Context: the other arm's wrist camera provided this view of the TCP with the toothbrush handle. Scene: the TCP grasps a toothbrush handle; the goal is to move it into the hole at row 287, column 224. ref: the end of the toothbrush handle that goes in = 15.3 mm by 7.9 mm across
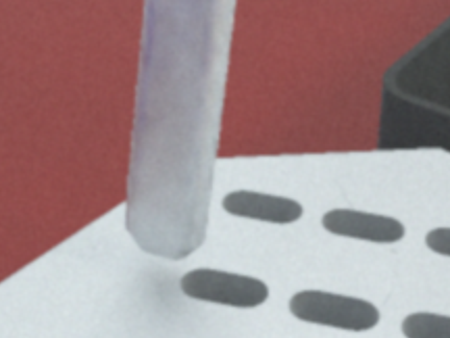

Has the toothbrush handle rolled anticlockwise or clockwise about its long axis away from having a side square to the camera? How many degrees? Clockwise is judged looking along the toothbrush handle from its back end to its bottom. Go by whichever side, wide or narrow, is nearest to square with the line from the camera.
18° clockwise
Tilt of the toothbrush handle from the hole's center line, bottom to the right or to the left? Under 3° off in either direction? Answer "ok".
Left
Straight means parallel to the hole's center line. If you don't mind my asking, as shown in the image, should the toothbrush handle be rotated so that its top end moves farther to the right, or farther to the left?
Its top end should move 5° farther to the left.
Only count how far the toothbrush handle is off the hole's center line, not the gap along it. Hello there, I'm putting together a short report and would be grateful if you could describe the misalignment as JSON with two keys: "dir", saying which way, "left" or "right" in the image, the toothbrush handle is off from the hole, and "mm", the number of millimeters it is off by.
{"dir": "left", "mm": 11.1}
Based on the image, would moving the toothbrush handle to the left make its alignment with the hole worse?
Yes
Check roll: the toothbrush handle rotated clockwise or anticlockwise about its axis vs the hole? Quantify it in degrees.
2° clockwise
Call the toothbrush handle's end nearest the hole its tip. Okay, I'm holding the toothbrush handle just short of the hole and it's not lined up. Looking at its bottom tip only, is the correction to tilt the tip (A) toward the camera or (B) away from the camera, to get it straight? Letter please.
B
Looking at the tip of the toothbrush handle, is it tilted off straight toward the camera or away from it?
Toward
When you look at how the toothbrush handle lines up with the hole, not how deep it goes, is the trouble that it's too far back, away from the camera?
Yes
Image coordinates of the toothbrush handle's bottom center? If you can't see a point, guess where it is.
x=163, y=249
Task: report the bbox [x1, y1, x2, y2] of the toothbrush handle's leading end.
[138, 238, 187, 260]
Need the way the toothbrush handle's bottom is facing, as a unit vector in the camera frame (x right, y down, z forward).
[-0.12, 0.90, 0.42]
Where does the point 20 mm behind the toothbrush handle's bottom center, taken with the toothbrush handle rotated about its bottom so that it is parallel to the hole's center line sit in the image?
x=162, y=157
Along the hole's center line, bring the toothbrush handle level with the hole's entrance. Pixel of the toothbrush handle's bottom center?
x=163, y=265
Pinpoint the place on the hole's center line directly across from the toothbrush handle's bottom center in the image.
x=224, y=271
